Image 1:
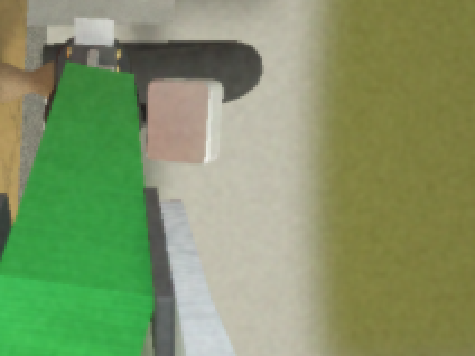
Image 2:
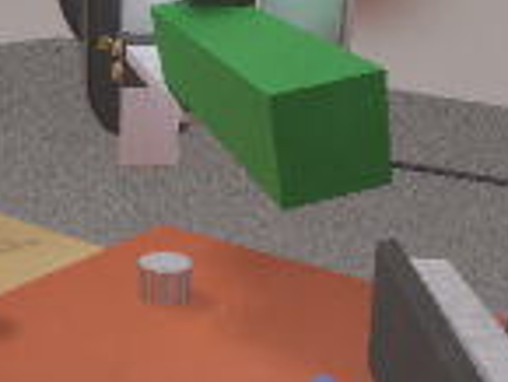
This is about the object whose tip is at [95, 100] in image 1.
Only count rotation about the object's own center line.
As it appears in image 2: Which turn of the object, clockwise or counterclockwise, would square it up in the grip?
clockwise
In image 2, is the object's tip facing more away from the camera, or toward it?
toward
